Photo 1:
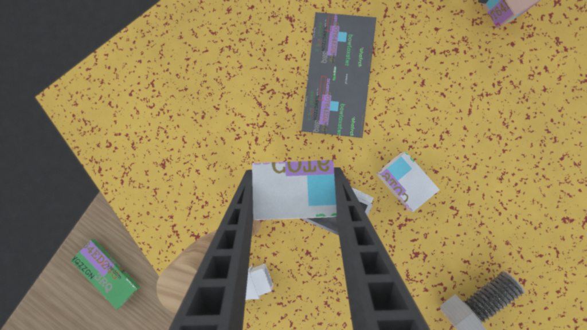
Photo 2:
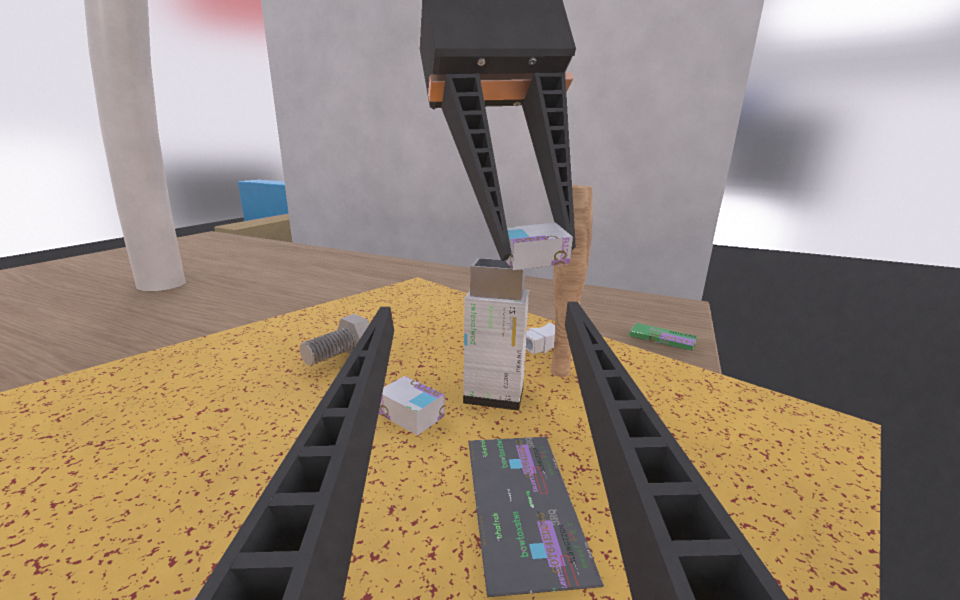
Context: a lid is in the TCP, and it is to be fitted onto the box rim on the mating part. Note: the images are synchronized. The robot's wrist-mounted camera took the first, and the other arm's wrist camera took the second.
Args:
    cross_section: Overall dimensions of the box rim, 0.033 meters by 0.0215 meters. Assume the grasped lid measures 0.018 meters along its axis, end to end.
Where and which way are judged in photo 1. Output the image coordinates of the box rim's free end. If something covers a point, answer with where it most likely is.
(334, 210)
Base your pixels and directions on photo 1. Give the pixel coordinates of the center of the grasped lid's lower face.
(294, 192)
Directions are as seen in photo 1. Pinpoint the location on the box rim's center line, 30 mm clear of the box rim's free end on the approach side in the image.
(338, 219)
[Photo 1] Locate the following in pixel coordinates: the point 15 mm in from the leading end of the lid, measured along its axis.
(293, 189)
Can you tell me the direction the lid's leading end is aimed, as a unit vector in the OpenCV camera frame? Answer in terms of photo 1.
[0.00, 0.17, 0.98]
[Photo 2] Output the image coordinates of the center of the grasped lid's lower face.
(534, 258)
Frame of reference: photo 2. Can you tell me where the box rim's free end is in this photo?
(499, 263)
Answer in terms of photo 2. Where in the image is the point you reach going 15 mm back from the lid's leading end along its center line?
(535, 236)
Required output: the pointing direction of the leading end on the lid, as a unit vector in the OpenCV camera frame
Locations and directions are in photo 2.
[0.00, 0.86, 0.50]
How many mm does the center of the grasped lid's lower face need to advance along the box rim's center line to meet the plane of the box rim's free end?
5.0 mm
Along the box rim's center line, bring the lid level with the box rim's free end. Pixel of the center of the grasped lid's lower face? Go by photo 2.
(533, 266)
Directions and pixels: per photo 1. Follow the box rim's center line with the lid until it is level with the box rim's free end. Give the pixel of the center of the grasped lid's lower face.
(294, 192)
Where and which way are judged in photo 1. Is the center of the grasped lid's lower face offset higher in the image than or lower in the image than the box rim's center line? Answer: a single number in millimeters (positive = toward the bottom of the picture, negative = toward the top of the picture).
-9.2
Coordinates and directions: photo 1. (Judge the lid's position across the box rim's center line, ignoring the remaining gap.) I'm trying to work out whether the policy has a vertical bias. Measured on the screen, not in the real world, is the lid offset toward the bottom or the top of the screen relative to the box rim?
Top
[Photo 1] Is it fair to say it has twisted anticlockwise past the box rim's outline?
Yes
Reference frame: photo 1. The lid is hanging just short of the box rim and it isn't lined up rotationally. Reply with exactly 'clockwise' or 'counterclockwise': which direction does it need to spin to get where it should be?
clockwise
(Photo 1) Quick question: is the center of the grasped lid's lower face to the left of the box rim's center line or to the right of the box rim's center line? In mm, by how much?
left, 20.2 mm
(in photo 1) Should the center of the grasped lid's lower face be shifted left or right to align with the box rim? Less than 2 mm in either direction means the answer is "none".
right
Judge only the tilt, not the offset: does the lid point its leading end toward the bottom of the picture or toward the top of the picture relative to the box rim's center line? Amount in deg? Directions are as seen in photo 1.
down, 9.5°
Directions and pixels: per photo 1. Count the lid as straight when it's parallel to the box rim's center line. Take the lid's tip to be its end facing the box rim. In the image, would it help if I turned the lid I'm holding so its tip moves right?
Yes
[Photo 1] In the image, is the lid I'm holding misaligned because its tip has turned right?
No
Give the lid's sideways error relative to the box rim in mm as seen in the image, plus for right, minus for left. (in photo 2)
+22.1 mm
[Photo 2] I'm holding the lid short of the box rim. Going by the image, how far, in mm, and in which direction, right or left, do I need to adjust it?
22.1 mm, left
